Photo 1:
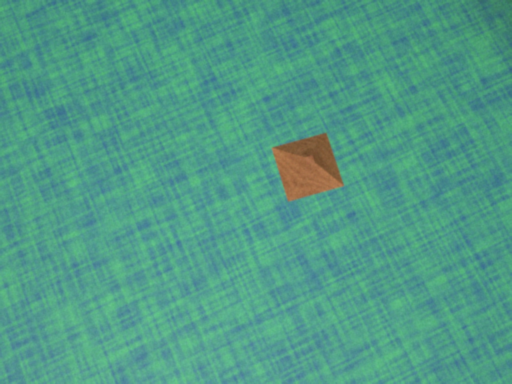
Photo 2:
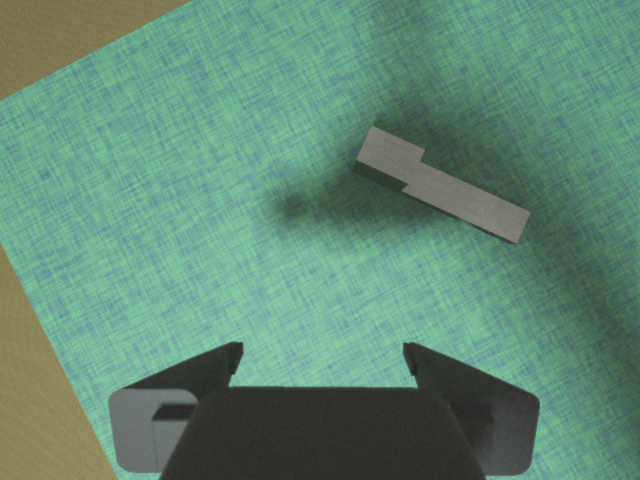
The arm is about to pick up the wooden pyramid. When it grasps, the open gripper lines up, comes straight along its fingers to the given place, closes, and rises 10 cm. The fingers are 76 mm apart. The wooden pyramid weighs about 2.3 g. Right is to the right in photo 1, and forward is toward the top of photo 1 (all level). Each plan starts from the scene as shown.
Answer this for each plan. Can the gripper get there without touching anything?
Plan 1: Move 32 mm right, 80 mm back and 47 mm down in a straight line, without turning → Yes
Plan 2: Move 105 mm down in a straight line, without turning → Yes
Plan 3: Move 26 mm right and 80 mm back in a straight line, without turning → Yes
